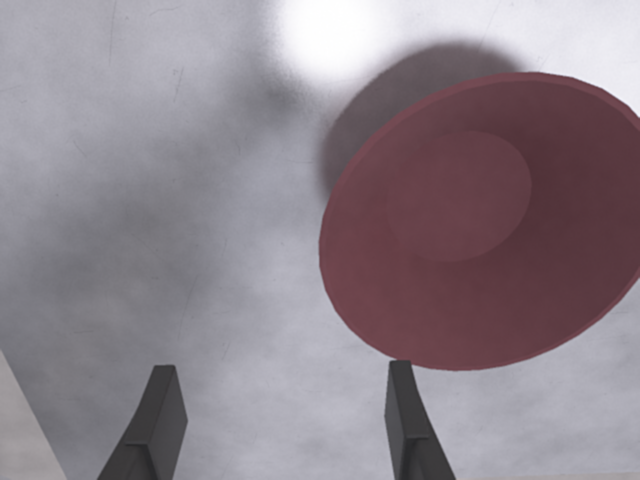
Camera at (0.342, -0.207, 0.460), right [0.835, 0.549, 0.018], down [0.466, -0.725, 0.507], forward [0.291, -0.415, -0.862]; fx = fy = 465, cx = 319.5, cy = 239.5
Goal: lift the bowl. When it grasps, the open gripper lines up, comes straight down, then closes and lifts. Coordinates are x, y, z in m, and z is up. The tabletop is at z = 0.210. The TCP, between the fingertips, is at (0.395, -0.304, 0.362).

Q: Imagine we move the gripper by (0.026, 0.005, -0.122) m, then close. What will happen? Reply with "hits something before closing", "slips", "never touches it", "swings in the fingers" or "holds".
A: swings in the fingers

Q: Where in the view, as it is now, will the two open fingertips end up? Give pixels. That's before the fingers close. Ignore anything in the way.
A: (285, 225) and (398, 223)

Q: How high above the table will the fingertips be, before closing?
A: 0.030 m

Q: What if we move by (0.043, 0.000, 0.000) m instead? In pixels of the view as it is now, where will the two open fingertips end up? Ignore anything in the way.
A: (303, 442) and (490, 438)

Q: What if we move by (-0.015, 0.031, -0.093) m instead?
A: (232, 170) and (372, 168)

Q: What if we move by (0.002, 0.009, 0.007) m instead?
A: (196, 398) and (414, 393)
